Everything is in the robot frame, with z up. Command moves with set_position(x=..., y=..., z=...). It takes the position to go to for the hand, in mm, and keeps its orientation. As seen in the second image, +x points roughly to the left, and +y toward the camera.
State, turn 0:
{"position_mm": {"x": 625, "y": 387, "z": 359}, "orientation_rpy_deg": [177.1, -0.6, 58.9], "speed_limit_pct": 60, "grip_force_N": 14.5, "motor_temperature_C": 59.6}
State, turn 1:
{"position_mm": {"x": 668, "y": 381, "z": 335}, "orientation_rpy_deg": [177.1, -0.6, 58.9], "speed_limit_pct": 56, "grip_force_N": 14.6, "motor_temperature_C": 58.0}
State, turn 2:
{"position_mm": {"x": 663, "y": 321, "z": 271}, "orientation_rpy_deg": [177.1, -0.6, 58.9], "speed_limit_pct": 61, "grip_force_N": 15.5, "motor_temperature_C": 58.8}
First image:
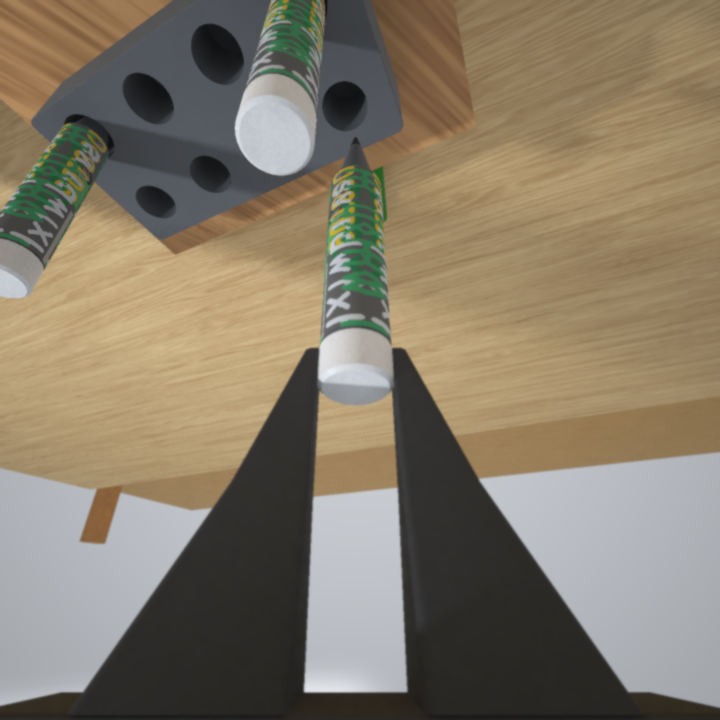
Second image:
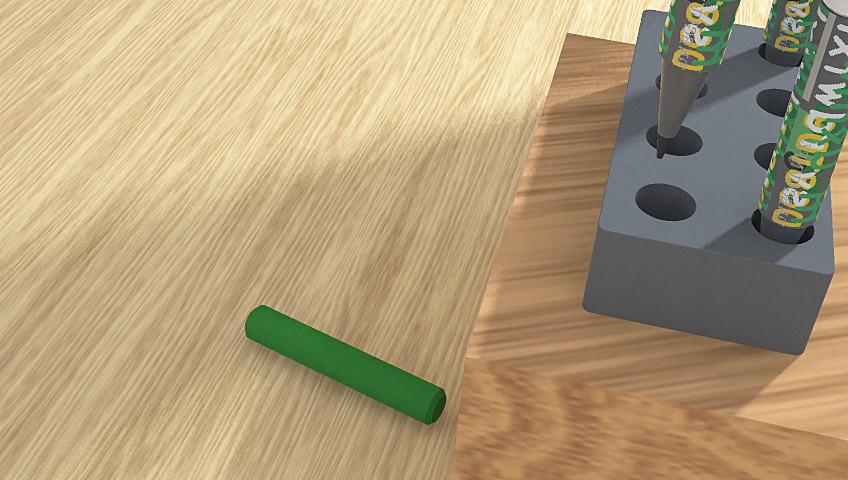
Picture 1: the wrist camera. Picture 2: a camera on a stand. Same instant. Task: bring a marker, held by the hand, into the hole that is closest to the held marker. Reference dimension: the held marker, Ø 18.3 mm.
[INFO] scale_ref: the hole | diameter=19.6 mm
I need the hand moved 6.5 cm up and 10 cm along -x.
set_position(x=563, y=321, z=336)
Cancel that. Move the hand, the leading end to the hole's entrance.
set_position(x=658, y=319, z=253)
